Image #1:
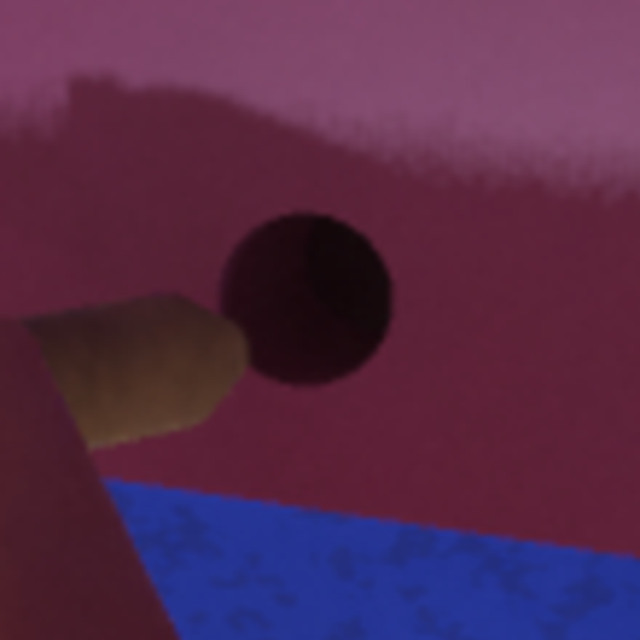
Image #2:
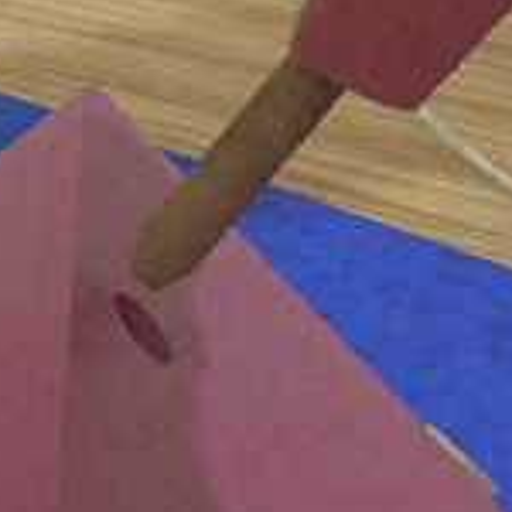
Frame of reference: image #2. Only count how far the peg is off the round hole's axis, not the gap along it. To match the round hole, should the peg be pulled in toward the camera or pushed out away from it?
Pulled in
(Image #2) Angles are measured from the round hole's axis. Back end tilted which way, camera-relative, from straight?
Away from the camera.
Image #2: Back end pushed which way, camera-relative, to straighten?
Toward the camera.
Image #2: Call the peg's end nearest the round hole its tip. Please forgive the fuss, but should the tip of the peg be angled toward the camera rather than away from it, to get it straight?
No
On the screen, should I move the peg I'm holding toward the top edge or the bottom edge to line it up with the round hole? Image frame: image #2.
bottom
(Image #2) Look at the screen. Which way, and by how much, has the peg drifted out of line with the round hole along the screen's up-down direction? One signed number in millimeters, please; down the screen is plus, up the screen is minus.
-3 mm
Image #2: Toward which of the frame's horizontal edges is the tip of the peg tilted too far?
Toward the bottom edge
